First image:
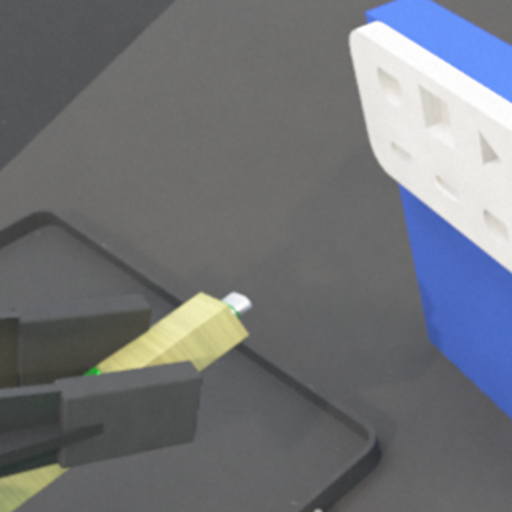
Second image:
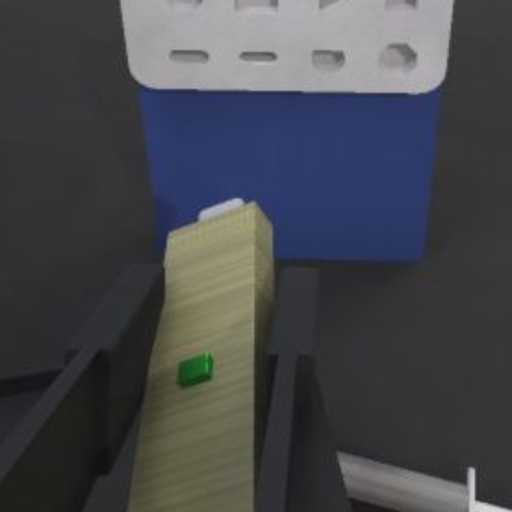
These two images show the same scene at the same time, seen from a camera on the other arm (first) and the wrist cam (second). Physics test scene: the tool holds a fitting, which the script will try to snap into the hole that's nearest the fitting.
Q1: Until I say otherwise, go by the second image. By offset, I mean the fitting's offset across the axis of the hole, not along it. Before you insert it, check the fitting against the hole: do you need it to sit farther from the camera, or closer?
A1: Closer
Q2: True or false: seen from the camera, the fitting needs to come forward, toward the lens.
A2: True
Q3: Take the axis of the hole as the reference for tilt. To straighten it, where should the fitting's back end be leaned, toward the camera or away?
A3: It should be leaned toward the camera.
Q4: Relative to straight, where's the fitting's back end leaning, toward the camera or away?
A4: It's leaning away from the camera.
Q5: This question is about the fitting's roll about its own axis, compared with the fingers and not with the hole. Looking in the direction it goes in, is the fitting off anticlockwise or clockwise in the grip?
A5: anticlockwise
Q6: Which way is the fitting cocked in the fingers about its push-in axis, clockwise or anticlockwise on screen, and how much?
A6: anticlockwise, 23°
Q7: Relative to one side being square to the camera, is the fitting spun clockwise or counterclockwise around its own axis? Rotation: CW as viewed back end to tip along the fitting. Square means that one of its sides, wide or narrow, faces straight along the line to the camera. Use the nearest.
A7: counterclockwise
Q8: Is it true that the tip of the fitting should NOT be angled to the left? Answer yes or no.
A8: yes
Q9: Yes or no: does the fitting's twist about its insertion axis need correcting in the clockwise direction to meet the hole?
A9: Yes
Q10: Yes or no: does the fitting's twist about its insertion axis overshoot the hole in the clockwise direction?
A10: No
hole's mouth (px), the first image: [447, 188]
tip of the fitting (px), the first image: [242, 299]
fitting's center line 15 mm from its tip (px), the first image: [197, 332]
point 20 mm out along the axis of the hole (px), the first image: [391, 216]
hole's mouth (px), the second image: [258, 57]
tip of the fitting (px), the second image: [222, 208]
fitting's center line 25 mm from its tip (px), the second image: [216, 302]
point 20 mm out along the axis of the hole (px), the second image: [251, 88]
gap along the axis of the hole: 68 mm
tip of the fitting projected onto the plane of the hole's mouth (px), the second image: [254, 69]
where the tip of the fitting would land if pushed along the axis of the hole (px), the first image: [446, 199]
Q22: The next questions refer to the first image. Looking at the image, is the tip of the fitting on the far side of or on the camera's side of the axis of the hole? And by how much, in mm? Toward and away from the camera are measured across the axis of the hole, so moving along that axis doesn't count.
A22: 4 mm to the far side
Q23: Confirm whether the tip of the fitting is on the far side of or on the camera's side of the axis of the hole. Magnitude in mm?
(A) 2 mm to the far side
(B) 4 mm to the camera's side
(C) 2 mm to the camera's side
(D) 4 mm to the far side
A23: D
